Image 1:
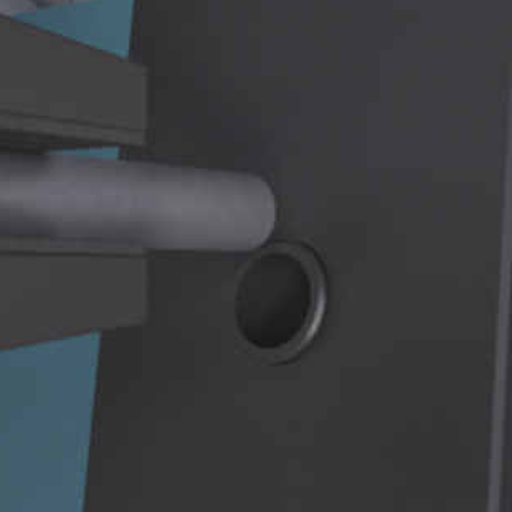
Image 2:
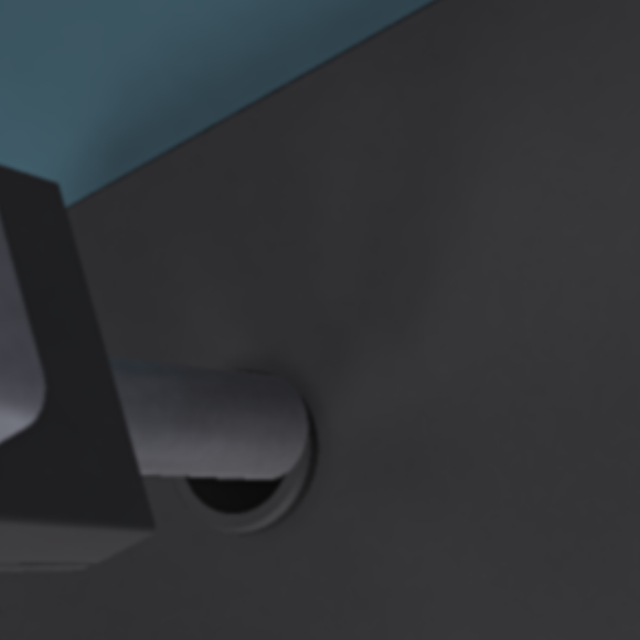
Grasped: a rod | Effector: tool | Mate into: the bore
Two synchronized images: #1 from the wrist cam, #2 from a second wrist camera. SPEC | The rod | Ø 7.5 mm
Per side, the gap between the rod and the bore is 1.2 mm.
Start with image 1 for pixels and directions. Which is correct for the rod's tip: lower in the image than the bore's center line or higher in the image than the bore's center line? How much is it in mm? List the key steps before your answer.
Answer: Tip at (253, 212), bore at (272, 300)
Gap along the axis ≈ 6.1 mm
Pushed straight in, it lands at (295, 225)
Its miss has a component of 78.4 px up in the image
Scale that way ≈ 9.9 px/mm
Offset = 78.4 / 9.9 = 7.9 mm
So: 7.9 mm higher
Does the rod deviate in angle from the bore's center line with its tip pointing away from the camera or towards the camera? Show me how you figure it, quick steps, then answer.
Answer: If it were straight, the rod would be seen about 44° from end-on
It's seen about 43° from end-on
Its tail end leans 44 - 43 = 1° towards the camera, so its tip points away from the camera
So: Away
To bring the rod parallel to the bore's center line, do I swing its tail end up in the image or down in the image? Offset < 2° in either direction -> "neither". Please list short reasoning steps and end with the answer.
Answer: Tip at (253, 212)
20 mm back along its center line: (85, 201)
If it were straight, that would be at (86, 164)
The difference has a component of 36.4 px down in the image
At about 11.93 px/mm, that's 36.4 / 11.93 = 3.1 mm
Its tail end leans asin(3.1 / 20) = 9° that way, so its tip points up in the image
So: Up
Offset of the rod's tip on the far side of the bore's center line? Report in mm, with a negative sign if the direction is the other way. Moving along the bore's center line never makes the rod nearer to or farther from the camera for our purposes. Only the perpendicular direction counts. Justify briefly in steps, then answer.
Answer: Image 1: tip at (253, 212), bore at (272, 300)
Image 2: tip at (277, 428), bore at (235, 450)
Let g be the gap along the axis, d the offset away from image 1's camera, and s the offset downward in image 1
s ≈ -7.9 mm
In image 1 it looks 3.6 mm out along the axis: 0.68 g + 0.73 d + 0.03 s = 3.6
In image 2 it looks -2.2 mm across the axis (down is positive): -0.95 d + 0.32 s = -2.2
Solving: g = 6.0 mm, d = -0.3 mm
So: -0.3
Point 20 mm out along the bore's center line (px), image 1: (115, 267)
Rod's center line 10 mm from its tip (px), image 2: (174, 420)
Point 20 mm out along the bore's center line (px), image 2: (54, 418)
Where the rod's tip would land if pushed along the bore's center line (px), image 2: (324, 437)
